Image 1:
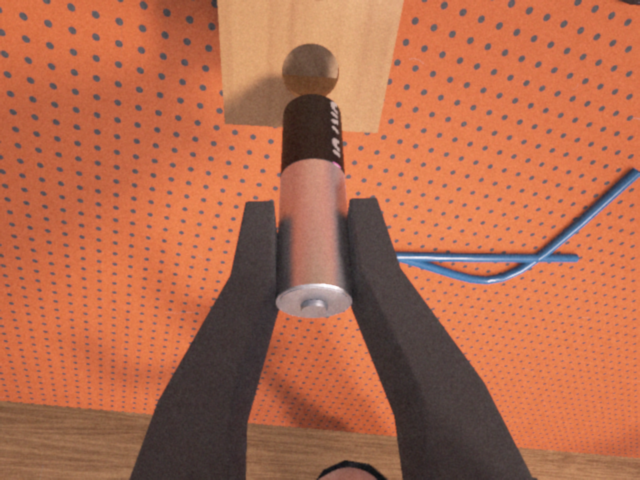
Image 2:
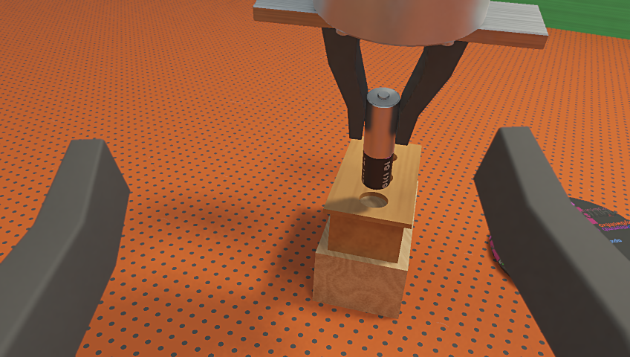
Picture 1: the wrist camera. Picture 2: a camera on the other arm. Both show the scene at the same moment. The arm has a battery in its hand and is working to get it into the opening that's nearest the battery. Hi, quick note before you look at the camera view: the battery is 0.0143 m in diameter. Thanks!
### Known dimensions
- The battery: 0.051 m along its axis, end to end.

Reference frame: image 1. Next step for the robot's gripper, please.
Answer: Swing the battery's tail end 3° right and 15° toward the camera, pivoting on its tip. Shift the battery 1 mm right and 5 mm toward the camera. Then push it straight in.
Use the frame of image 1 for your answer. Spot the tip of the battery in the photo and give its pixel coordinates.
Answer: (312, 116)
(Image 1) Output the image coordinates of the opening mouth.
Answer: (310, 73)
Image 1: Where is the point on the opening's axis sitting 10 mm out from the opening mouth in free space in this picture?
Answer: (312, 88)
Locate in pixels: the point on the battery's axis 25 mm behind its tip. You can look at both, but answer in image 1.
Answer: (312, 196)
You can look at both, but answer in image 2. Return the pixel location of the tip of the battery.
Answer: (375, 179)
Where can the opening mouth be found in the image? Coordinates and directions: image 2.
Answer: (373, 199)
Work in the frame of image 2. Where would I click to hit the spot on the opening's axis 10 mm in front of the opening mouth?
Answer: (375, 183)
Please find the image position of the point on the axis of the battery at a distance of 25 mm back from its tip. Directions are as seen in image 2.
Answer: (379, 141)
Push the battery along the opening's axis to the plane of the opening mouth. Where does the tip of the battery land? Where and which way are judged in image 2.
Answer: (372, 204)
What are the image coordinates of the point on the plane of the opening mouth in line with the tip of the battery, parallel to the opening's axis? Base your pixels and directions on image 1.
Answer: (309, 91)
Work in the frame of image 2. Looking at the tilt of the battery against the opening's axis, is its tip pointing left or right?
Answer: Right
